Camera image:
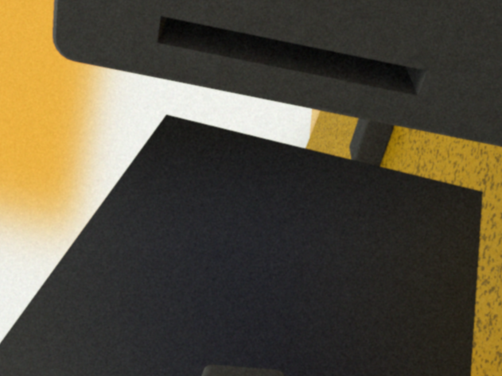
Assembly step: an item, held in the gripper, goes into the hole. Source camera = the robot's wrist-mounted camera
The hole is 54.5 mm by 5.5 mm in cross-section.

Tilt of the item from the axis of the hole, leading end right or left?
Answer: Right
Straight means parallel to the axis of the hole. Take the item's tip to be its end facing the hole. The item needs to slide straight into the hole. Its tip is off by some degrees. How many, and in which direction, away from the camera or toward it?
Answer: 4 degrees, toward the camera.
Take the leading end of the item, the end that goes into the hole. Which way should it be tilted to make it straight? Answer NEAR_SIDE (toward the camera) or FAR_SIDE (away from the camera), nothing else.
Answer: FAR_SIDE
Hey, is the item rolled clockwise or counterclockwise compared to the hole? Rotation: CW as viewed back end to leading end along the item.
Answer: Counterclockwise
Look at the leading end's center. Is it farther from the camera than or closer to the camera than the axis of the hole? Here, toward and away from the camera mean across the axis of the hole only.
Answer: Farther
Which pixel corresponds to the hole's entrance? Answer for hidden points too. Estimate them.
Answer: (292, 56)
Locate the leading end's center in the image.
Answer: (316, 162)
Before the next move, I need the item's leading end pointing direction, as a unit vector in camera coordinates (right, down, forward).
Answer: [0.30, -0.63, 0.72]
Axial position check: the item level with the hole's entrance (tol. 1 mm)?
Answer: No
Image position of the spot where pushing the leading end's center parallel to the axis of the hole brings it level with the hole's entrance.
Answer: (308, 87)
